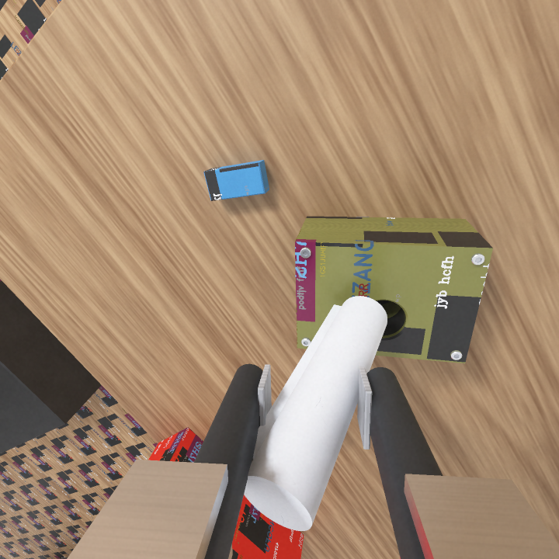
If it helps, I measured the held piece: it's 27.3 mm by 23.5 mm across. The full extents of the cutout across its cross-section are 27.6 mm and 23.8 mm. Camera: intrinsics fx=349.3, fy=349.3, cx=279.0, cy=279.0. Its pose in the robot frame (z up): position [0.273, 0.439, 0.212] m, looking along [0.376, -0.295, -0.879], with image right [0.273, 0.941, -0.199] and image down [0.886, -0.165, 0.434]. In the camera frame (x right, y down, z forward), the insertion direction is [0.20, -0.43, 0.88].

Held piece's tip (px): [363, 315]
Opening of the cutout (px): [382, 320]
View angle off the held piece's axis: 39°
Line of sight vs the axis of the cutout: 32°
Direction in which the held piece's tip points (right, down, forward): [0.45, -0.49, 0.75]
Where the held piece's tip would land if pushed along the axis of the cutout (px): [363, 305]

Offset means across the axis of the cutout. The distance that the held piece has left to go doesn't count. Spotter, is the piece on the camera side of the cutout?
Yes

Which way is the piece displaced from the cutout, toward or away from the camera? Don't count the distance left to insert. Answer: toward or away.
toward

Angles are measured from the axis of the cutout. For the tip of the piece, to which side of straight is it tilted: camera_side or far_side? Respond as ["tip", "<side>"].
["tip", "camera_side"]

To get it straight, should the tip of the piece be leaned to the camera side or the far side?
Lean it 4° to the far side.

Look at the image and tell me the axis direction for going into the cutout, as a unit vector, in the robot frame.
[0.00, 0.00, -1.00]

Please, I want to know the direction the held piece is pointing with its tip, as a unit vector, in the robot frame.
[-0.03, 0.28, -0.96]

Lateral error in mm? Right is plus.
-9.4 mm

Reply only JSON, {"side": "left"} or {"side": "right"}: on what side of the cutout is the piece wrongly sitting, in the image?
{"side": "left"}

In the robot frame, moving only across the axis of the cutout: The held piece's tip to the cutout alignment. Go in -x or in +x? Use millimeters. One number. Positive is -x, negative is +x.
-10.7

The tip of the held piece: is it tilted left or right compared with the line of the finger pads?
Right

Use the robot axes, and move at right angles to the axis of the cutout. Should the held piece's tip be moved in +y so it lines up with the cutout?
Yes

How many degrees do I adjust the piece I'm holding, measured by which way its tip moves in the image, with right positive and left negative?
-16°

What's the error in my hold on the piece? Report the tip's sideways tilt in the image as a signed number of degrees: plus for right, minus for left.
16°

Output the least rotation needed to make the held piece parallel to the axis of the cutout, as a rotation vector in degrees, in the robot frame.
[-16, -2, 0]
